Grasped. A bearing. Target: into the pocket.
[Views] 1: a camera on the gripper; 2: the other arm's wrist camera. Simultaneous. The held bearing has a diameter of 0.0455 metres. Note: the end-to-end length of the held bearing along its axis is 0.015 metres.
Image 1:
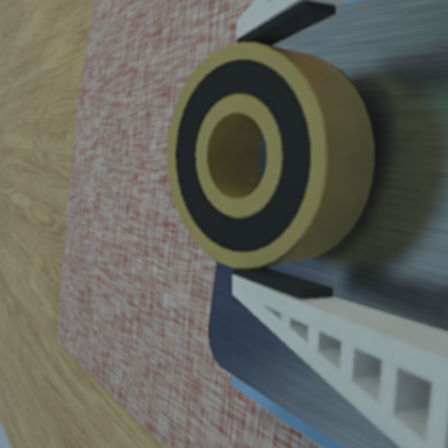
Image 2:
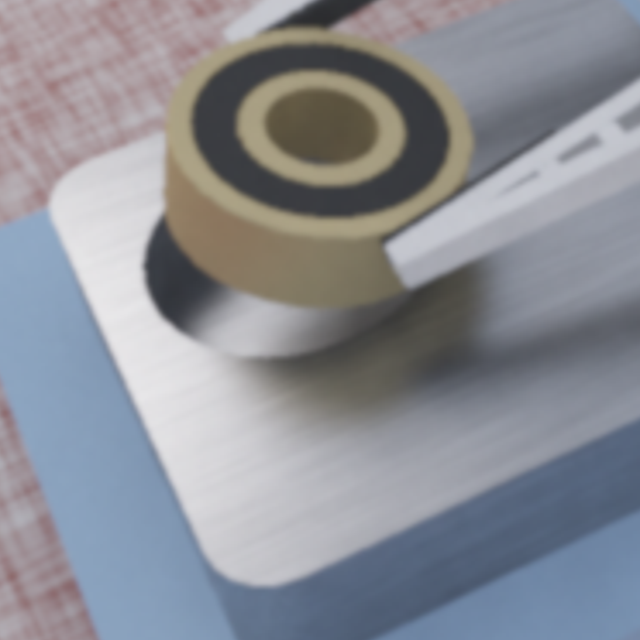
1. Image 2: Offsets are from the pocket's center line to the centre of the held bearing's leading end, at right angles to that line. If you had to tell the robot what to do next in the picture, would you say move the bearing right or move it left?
I'd say move it left.
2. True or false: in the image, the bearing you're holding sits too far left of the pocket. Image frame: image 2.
False
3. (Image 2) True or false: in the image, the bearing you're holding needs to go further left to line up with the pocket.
True
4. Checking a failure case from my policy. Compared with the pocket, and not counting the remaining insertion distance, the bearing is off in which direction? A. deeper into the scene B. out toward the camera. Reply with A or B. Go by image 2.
A
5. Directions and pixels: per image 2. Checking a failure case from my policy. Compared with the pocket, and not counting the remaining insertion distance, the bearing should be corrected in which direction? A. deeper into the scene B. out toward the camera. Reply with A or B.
B
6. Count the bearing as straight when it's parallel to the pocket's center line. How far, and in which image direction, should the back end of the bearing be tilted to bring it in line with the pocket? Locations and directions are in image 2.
14.0° to the left
